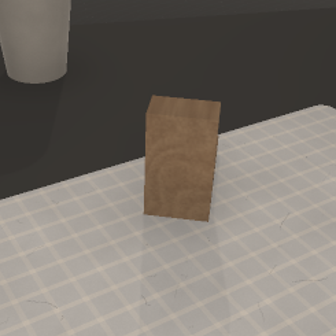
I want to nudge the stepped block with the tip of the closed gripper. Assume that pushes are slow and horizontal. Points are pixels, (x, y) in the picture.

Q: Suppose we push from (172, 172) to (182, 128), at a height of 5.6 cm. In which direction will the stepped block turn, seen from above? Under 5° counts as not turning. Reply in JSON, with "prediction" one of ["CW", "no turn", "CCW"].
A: {"prediction": "no turn"}
